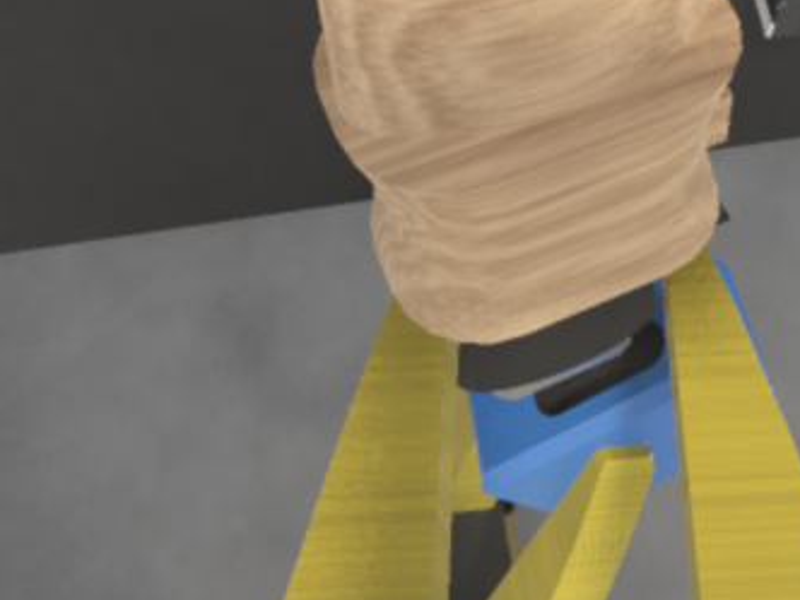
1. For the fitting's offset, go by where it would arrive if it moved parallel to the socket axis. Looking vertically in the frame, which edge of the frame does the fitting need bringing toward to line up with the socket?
The top edge

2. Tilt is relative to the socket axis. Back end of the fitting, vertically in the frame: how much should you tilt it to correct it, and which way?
22.5°, down

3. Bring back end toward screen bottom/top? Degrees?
Toward screen bottom, 22.5°

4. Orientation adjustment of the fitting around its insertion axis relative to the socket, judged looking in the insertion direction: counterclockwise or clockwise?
clockwise

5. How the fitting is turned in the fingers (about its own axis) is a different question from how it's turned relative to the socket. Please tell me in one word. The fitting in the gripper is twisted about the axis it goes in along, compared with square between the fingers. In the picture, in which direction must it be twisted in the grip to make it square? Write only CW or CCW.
CW

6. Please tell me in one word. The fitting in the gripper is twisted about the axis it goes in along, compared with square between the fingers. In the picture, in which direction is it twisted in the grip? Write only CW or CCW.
CCW

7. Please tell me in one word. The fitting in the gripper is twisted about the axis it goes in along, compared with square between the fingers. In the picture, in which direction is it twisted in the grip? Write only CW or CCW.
CCW

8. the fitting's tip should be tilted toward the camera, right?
yes

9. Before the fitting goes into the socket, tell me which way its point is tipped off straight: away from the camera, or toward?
Away

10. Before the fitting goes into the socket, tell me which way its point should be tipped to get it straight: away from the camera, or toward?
Toward

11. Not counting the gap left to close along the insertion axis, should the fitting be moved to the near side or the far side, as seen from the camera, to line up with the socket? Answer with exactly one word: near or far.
far
